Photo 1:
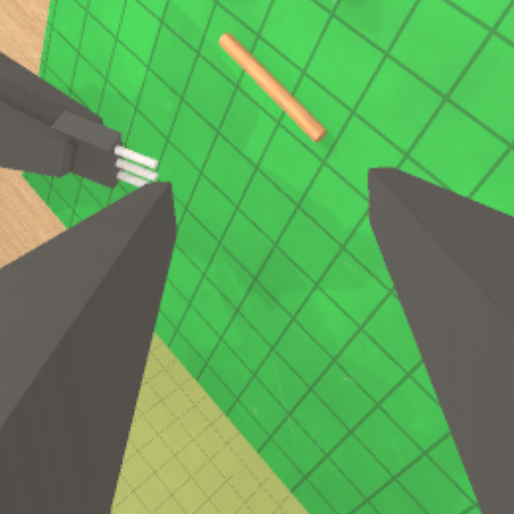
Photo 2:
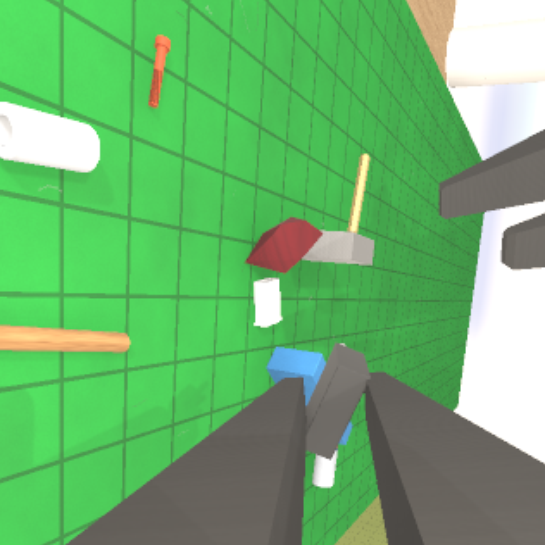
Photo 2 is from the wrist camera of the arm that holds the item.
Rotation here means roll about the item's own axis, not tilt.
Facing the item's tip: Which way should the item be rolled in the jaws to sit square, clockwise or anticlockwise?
Clockwise
